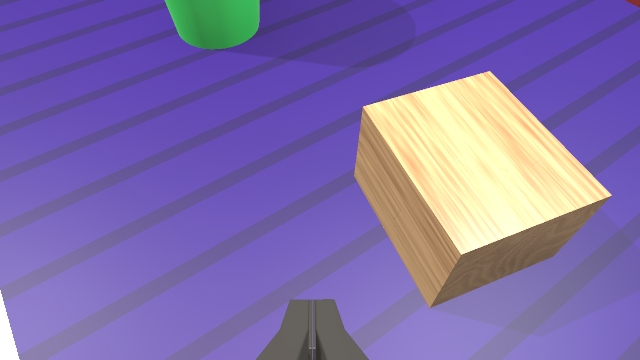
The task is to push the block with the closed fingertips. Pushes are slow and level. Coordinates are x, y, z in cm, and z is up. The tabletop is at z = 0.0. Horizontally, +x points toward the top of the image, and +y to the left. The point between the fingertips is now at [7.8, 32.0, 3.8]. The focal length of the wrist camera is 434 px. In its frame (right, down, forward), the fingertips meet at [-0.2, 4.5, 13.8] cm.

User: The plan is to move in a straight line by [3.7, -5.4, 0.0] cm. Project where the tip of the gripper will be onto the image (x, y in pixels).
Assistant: [459, 221]

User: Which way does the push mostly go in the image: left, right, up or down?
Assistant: right

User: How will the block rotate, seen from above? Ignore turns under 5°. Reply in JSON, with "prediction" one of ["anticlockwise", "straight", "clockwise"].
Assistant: {"prediction": "anticlockwise"}

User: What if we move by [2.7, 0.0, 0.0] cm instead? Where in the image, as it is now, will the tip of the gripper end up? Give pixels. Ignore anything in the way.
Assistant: [313, 244]

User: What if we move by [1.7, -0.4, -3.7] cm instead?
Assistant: [322, 311]
